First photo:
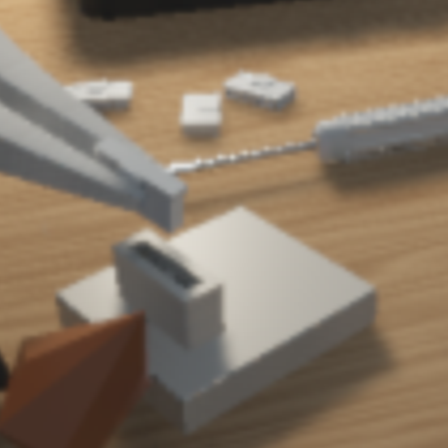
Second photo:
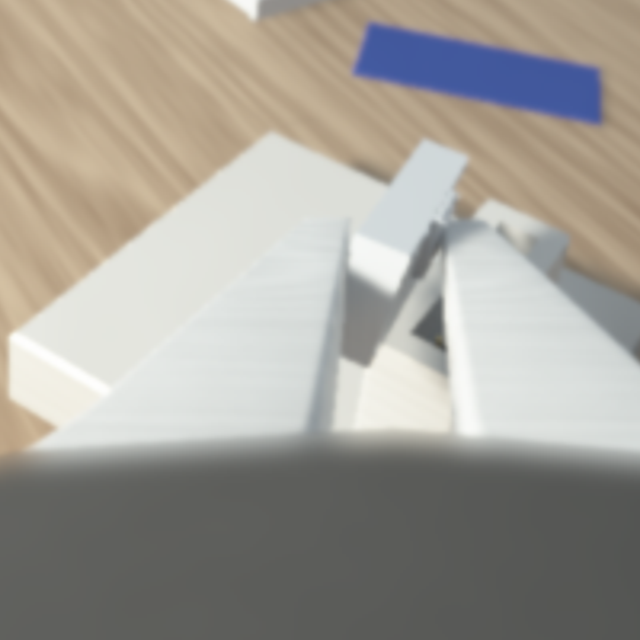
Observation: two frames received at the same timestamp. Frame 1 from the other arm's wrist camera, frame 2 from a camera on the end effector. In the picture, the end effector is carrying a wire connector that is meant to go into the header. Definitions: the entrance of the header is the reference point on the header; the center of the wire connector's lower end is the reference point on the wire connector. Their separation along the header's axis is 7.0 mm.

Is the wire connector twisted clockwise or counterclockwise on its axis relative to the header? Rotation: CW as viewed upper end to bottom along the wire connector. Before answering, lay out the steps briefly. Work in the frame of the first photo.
Across its bottom, its midline runs from [106, 184] to [176, 230]
Matched to the header, that would run from [113, 180] to [170, 235]
So it's rolled about 11° counterclockwise
=> Counterclockwise
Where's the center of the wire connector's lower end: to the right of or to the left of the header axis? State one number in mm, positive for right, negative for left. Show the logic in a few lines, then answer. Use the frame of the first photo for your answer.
Bottom at [140, 207], header at [165, 263]
Gap along the axis ≈ 7.0 mm
Pushed straight in, it lands at [143, 228]
Its miss has a component of 18.5 px left
Scale that way ≈ 3.64 px/mm
Offset = 18.5 / 3.64 = 5.1 mm
=> -5.1
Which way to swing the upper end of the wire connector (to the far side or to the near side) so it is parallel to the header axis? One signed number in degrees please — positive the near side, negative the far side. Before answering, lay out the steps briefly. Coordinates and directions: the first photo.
If it were straight, the wire connector would be seen about 59° from end-on
It's seen about 48° from end-on
Its upper end leans 59 - 48 = 11° to the near side, so its bottom points to the far side
=> -11
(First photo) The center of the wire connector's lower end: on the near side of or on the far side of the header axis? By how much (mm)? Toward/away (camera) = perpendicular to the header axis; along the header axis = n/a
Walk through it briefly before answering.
The first photo: bottom at [140, 207], header at [165, 263]
The second photo: bottom at [380, 301], header at [478, 283]
Let g be the gap along the axis, d the offset away from the first photo's camera, and s the offset to the right in the first photo
s ≈ -5.1 mm
In the first photo it looks 16.1 mm out along the axis: 0.83 g + 0.56 d + 0.01 s = 16.1
In the second photo it looks -4.9 mm out along the axis: 0.76 g - 0.42 d + 0.49 s = -4.9
Solving: g = 7.0 mm, d = 18.4 mm
=> Far side, 18.4 mm
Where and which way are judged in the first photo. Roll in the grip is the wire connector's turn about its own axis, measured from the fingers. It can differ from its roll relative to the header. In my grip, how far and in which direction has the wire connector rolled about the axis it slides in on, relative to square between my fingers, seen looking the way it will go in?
16° clockwise
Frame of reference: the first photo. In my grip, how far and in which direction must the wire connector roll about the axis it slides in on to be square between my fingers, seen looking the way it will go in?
16° counterclockwise
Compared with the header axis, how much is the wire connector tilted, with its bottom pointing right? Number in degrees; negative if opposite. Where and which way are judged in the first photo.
-4
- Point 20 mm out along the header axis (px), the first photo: [159, 198]
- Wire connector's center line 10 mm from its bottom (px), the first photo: [140, 179]
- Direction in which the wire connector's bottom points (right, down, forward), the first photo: [-0.08, 0.65, 0.76]
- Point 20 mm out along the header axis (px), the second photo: [508, 158]
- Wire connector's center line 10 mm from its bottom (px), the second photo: [404, 228]
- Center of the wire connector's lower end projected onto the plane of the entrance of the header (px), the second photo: [371, 345]
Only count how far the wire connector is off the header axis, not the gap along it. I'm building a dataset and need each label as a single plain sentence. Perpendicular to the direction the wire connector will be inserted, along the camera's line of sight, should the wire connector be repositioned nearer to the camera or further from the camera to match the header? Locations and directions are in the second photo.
It should be repositioned further from the camera.
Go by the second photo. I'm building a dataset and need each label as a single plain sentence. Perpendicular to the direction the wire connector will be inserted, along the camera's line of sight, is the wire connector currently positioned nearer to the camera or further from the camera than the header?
It is positioned nearer to the camera.
